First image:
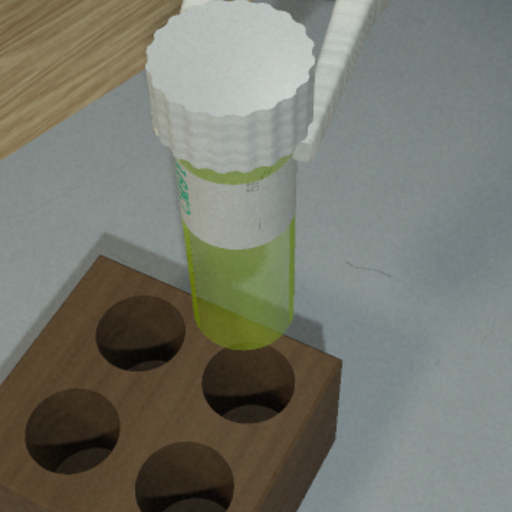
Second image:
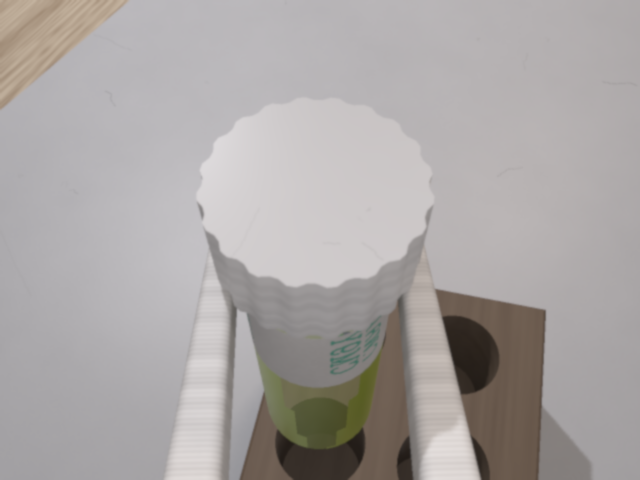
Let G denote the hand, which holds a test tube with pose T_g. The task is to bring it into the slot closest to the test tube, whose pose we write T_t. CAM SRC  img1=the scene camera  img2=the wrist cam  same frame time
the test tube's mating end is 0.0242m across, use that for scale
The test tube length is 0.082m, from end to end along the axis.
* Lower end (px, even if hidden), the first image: (244, 309)
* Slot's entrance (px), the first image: (248, 381)
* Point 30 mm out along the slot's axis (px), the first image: (245, 321)
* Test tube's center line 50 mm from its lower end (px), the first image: (236, 173)
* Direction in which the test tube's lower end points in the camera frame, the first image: [0.04, 0.59, 0.81]
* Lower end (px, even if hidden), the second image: (319, 397)
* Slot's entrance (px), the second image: (320, 441)
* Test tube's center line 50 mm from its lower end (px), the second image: (317, 298)
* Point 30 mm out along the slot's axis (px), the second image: (319, 406)
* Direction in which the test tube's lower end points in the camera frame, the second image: [0.01, 0.53, 0.85]
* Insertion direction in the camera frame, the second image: [0.01, 0.53, 0.85]
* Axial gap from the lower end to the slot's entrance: 35.8 mm
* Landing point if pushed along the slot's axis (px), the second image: (320, 440)
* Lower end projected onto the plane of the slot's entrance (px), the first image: (248, 382)
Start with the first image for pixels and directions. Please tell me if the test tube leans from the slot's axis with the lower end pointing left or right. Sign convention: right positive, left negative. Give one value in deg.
0
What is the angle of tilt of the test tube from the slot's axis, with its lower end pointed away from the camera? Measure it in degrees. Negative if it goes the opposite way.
0
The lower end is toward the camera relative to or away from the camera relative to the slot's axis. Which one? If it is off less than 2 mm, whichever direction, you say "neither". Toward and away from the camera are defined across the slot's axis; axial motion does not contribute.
neither
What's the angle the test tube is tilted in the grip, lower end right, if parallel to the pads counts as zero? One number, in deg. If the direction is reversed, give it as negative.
0
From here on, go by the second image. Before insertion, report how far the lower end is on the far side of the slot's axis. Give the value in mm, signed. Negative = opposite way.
0.3
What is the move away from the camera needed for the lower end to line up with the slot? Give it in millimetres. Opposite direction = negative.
-0.3
